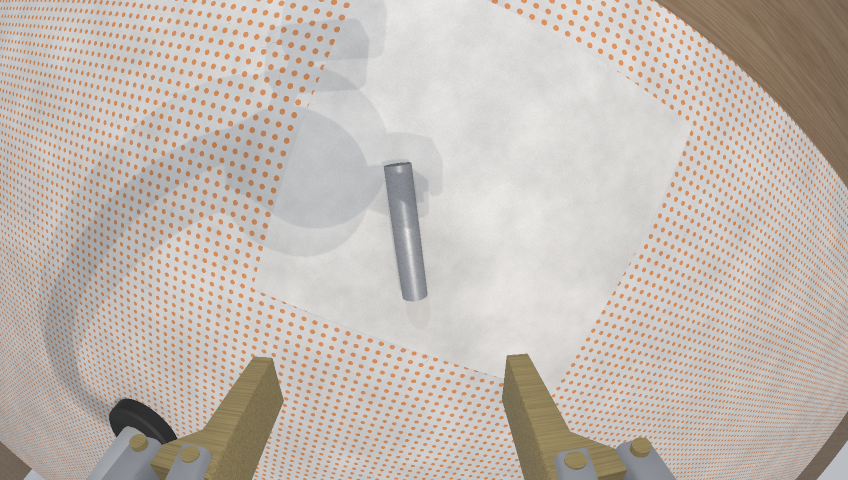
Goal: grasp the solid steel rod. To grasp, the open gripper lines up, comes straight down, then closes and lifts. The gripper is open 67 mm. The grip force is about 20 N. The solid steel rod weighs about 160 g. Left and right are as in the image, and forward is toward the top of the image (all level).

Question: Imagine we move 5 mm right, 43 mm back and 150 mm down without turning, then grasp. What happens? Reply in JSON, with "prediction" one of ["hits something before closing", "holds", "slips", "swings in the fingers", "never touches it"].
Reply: {"prediction": "holds"}
